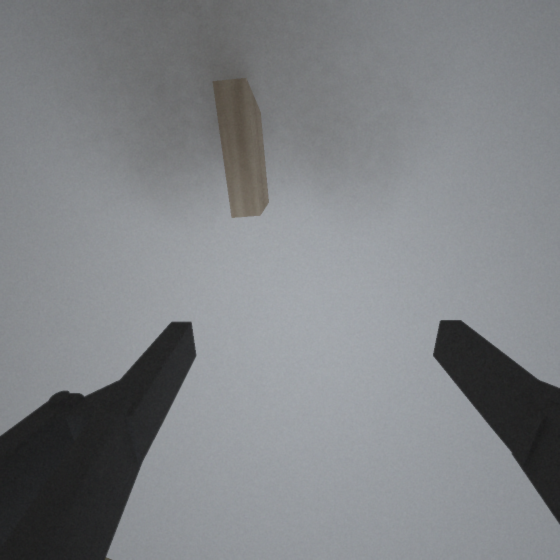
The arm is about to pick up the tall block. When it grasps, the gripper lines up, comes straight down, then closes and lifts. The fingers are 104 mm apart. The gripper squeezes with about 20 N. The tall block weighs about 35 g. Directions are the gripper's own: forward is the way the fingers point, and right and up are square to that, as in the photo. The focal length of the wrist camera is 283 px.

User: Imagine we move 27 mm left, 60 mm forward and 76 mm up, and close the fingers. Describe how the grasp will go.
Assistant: It's held firmly, and lifts cleanly.

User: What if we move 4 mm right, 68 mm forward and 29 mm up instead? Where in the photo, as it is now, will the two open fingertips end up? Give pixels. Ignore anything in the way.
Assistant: [227, 239] and [396, 237]

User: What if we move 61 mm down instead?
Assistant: [209, 442] and [414, 444]
